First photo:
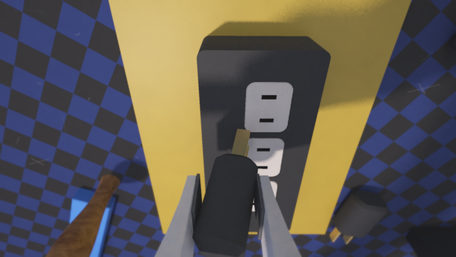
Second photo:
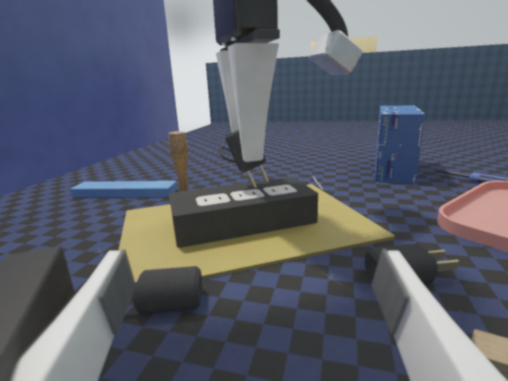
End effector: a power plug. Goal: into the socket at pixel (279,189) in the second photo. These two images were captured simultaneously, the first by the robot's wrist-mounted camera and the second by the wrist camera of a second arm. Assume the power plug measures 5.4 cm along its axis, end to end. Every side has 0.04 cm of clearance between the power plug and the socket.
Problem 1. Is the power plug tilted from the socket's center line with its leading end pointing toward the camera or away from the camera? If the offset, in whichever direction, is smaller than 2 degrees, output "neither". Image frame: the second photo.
Toward
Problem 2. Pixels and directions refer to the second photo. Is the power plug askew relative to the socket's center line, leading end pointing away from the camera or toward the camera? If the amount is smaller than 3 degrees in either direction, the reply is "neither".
Toward
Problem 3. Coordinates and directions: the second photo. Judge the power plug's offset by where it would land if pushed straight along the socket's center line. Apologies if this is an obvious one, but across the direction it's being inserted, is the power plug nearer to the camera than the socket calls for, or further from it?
further
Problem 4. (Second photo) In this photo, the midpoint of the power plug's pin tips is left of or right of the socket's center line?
Left
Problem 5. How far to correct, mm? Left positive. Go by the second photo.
-17.3 mm
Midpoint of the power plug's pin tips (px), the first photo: [243, 137]
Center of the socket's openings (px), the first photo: [267, 109]
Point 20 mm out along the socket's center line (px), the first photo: [274, 132]
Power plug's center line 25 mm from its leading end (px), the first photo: [233, 182]
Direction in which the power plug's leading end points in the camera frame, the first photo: [0.21, -0.77, 0.61]
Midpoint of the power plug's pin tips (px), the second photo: [261, 184]
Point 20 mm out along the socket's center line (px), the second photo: [279, 168]
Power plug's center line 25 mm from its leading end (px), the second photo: [250, 159]
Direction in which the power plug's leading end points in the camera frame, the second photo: [0.40, 0.90, 0.19]
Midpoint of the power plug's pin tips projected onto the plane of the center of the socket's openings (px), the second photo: [261, 188]
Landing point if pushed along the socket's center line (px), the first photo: [243, 133]
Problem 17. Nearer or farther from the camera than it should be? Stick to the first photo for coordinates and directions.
farther
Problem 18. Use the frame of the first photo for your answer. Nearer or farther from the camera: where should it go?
nearer
